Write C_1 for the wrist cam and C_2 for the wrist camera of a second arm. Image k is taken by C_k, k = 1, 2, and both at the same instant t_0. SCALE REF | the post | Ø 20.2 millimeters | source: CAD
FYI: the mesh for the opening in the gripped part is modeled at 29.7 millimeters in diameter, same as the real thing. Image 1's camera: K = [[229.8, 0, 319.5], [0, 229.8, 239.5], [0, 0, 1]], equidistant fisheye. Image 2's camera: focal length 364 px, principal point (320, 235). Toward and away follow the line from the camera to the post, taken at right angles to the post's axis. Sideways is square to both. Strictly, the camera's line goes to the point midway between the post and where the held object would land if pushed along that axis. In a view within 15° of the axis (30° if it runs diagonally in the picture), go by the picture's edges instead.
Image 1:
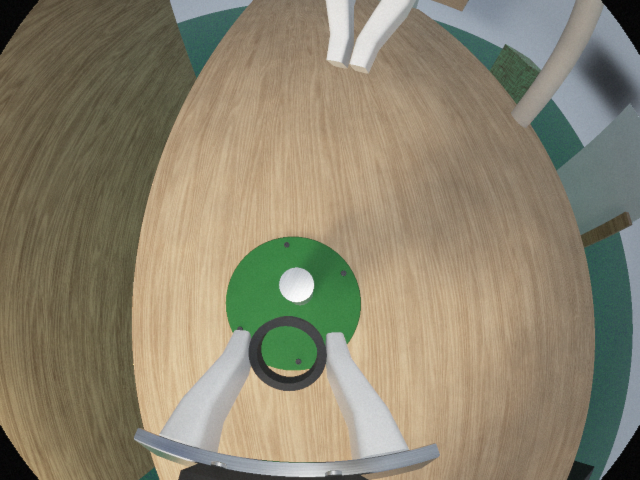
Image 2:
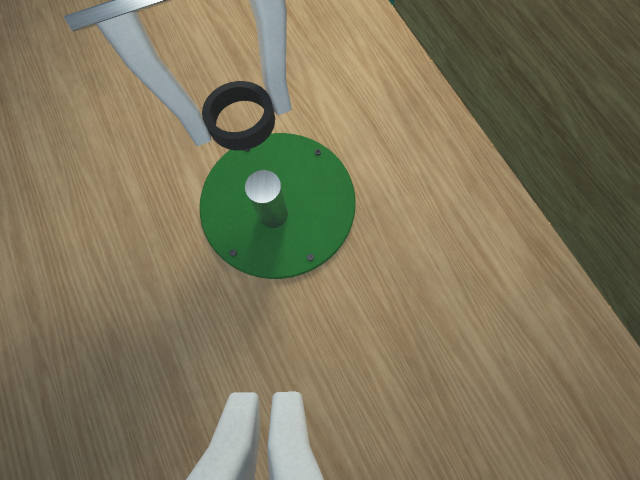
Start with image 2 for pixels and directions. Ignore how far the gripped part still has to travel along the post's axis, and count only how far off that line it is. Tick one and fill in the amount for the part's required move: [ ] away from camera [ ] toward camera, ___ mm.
Toward camera, 37 mm

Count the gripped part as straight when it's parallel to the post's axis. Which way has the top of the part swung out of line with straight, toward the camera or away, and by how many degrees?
Away from the camera, 4°
